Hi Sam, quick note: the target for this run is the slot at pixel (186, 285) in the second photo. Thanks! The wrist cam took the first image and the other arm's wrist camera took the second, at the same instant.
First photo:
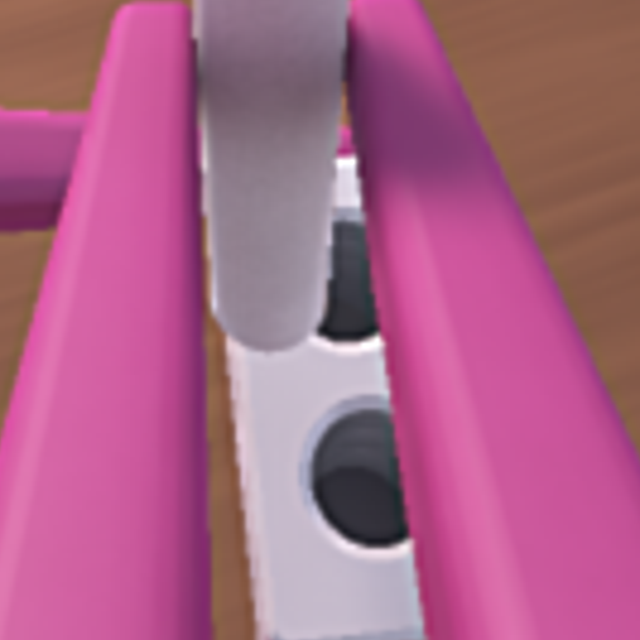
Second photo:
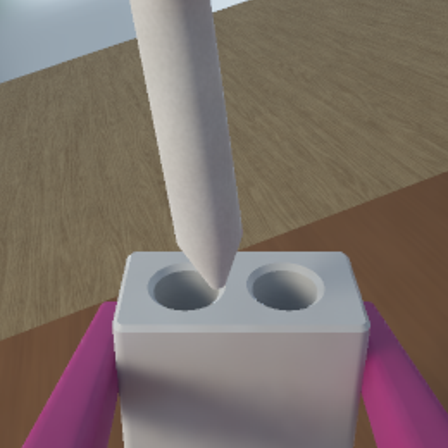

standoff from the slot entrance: 7.7 mm
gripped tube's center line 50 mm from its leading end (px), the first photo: x=270, y=118
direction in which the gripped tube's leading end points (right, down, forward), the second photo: [0.13, 0.89, 0.44]
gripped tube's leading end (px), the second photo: x=217, y=284
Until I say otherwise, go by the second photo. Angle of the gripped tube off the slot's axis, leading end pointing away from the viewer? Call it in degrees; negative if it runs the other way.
-1
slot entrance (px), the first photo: x=345, y=278
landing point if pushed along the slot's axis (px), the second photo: x=217, y=316
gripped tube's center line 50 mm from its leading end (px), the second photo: x=174, y=21
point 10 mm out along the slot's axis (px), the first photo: x=350, y=254
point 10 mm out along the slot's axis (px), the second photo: x=185, y=245
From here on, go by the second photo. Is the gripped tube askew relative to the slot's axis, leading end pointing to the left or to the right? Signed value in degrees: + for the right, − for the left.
8
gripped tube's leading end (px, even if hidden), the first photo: x=268, y=332
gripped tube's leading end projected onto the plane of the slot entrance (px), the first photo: x=267, y=347
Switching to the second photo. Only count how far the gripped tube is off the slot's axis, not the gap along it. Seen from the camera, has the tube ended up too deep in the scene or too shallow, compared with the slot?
Too shallow
